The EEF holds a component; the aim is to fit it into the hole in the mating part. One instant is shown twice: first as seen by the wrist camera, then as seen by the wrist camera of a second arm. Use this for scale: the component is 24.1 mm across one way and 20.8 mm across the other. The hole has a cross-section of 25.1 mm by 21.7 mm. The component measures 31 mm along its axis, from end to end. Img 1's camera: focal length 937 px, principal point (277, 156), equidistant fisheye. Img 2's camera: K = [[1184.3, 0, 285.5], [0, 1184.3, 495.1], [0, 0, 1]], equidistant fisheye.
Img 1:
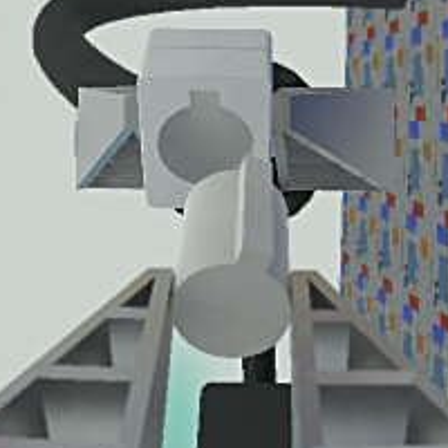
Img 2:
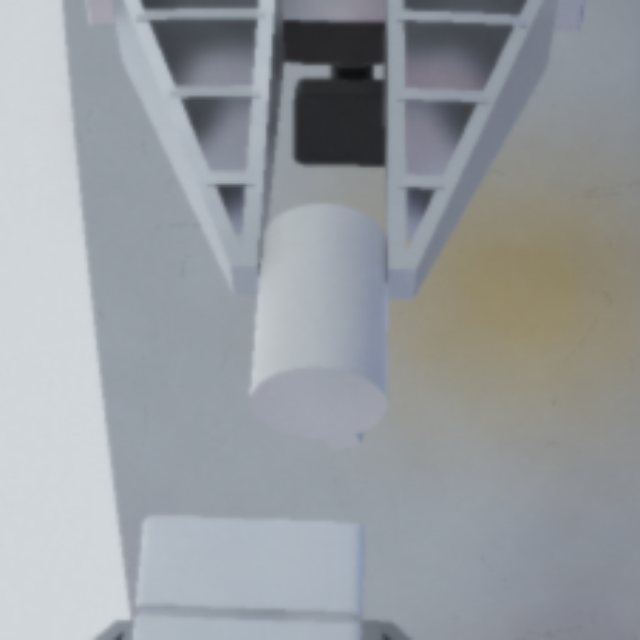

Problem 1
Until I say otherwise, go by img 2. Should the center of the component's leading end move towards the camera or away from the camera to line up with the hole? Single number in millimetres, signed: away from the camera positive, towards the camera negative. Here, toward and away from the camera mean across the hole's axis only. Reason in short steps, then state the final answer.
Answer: Img 2: leading end at (318, 404), hole at (260, 562)
Img 1: leading end at (235, 214), hole at (205, 146)
Let g be the gap along the axis, d the offset away from img 2's camera, and s the offset to the right in img 2
s ≈ 7.4 mm
In img 2 it looks 24.3 mm out along the axis: 0.95 g - 0.32 d + 0.01 s = 24.3
In img 1 it looks 13.1 mm out along the axis: 0.56 g - 0.82 d - 0.13 s = 13.1
Solving: g = 25.6 mm, d = 0.3 mm
Answer: -0.3
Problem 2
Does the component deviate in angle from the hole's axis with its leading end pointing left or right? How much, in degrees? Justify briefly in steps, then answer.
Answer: Leading end at (318, 404)
30 mm back along its center line: (324, 251)
If it were straight, that would be at (325, 240)
The difference has a component of 0.3 px right
At about 6.09 px/mm, that's 0.3 / 6.09 = 0.0 mm
Its back end leans asin(0.0 / 30) = 0° that way
Answer: 0°
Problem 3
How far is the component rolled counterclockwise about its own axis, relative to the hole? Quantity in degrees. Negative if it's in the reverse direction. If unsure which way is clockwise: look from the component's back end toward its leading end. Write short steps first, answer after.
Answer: Across its leading end, its midline runs from (255, 414) to (383, 394)
Matched to the hole, that would run from (250, 403) to (386, 406)
So it's rolled about 19° clockwise
Answer: -19
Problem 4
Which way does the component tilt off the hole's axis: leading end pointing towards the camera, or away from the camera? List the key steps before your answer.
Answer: Leading end at (318, 404)
30 mm back along its center line: (324, 251)
If it were straight, that would be at (325, 240)
The difference has a component of 9.7 px away from the camera
At about 3.37 px/mm, that's 9.7 / 3.37 = 2.9 mm
Its back end leans asin(2.9 / 30) = 6° that way, so its leading end points towards the camera
Answer: Towards
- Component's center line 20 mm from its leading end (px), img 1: (232, 274)
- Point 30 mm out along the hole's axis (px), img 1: (198, 231)
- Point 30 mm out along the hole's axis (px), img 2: (271, 375)
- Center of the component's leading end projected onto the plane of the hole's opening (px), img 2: (311, 565)
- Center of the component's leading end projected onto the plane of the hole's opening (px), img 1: (238, 143)
